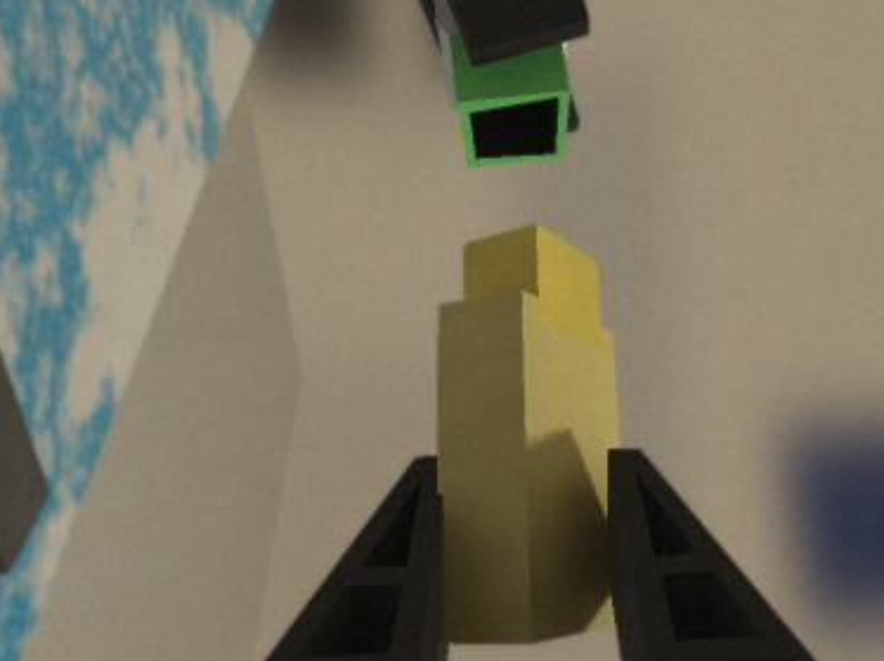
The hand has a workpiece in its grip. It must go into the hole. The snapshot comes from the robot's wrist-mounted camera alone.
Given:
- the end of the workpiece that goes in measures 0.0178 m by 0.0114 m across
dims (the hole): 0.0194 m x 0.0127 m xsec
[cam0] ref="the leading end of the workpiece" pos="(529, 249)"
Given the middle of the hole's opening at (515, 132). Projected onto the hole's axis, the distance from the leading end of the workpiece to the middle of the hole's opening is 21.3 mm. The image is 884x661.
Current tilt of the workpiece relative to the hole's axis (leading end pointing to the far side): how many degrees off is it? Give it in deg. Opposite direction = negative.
0

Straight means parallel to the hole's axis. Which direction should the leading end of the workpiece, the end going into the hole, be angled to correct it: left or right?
left

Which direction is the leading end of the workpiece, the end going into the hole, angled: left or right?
right

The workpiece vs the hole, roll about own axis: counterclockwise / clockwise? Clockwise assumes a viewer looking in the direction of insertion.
counterclockwise

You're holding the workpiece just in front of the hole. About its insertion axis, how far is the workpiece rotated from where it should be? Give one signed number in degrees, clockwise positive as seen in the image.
-28°

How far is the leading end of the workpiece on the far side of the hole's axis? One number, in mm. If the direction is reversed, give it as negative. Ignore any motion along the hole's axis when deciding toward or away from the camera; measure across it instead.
-8.6
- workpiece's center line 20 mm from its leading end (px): (534, 401)
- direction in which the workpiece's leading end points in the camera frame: [-0.04, -0.95, 0.31]
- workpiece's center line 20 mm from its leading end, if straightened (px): (550, 400)
